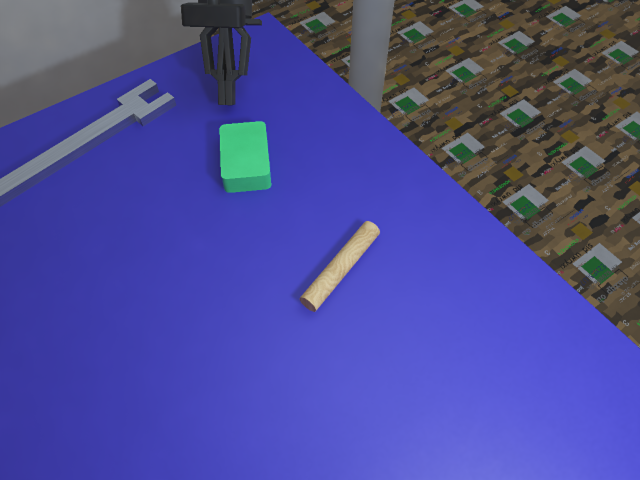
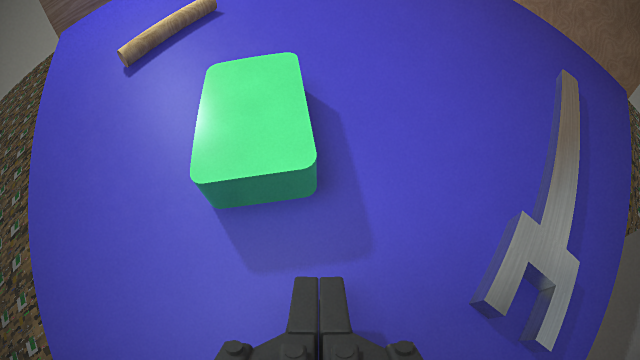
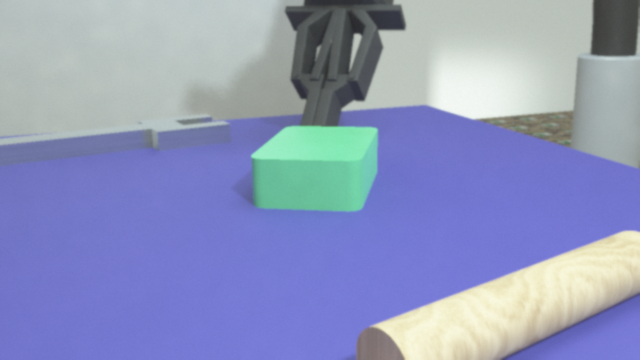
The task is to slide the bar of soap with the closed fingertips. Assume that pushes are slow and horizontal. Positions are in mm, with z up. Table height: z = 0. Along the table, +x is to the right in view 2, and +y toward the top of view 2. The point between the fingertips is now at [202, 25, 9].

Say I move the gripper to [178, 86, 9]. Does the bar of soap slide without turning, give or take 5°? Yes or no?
Yes

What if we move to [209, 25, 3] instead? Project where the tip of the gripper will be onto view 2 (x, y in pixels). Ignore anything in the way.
[336, 304]

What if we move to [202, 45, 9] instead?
[319, 255]

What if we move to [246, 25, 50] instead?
[476, 279]
